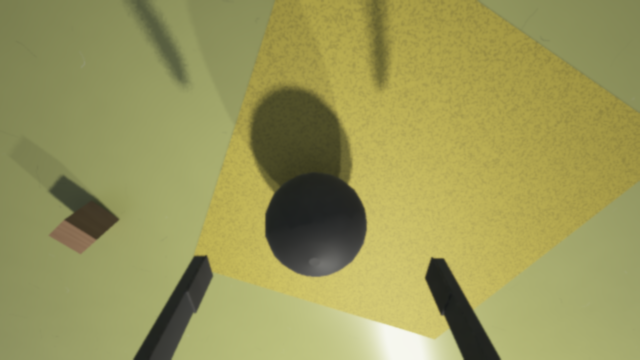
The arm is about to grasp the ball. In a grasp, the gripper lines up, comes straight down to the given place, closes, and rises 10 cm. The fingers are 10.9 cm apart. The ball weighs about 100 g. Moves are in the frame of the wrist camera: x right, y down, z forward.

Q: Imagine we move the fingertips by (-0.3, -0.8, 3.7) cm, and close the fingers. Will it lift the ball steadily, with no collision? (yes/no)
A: yes
